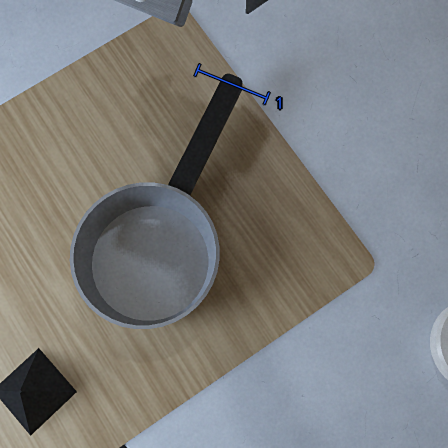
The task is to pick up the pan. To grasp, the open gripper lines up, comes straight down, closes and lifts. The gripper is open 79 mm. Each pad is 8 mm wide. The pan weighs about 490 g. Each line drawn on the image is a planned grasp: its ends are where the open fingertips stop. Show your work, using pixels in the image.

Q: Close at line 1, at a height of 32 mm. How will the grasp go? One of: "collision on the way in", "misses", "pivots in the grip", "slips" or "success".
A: Open fingertips: (197, 70) and (266, 98)
Way in: clear.
The fingers overlap it by 10 mm from their tips.
Width at the pads: 21 mm
Once gripped, the pads press on it head-on.
Weight: about 490 g
Center of mass: (153, 250), 190 mm horizontally from the middle of where it's gripped
That's more twist than the pads can resist.
Answer: pivots in the grip
